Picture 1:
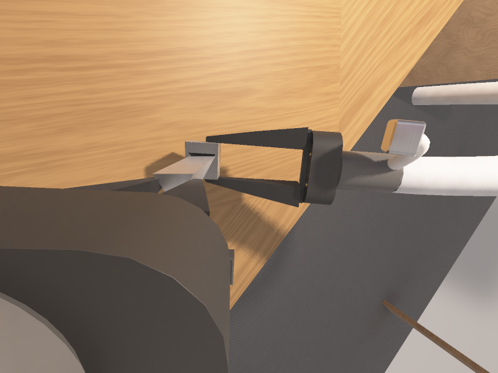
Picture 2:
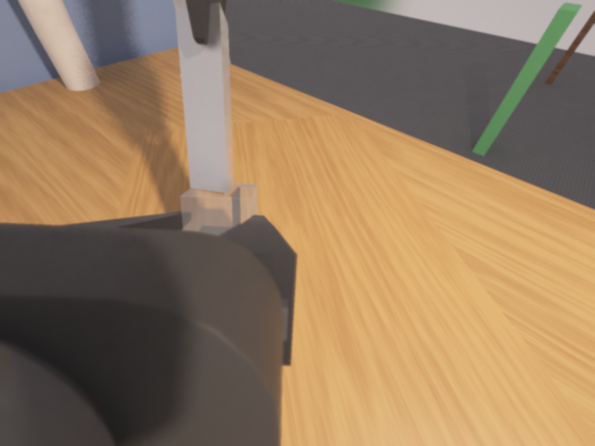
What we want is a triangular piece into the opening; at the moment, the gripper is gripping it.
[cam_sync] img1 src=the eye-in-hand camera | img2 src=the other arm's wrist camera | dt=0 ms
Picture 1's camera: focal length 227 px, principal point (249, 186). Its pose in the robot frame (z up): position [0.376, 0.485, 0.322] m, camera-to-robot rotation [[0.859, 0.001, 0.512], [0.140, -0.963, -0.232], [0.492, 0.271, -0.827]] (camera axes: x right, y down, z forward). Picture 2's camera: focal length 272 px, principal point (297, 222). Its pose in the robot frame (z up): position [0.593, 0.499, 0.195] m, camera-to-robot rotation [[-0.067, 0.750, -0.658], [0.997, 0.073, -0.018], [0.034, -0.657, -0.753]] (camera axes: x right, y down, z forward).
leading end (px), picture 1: (202, 163)
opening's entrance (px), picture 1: (201, 161)
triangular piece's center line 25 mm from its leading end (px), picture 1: (197, 167)
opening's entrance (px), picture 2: (222, 189)
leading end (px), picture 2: (217, 188)
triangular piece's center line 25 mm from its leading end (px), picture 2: (215, 149)
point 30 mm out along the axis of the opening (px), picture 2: (220, 142)
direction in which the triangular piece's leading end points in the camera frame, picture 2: [-0.04, 0.95, 0.31]
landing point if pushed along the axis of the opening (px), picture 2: (217, 189)
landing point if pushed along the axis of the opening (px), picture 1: (202, 163)
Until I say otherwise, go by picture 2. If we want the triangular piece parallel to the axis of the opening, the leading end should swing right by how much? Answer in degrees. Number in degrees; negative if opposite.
0
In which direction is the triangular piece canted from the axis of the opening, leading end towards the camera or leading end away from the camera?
towards
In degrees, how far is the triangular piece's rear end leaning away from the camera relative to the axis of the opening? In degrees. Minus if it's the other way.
4
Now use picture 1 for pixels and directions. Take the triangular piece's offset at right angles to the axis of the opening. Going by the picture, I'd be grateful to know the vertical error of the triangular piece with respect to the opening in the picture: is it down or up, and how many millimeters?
Down, 3 mm
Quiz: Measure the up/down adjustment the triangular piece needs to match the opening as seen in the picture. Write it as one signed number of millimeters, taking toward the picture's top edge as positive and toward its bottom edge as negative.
+3 mm
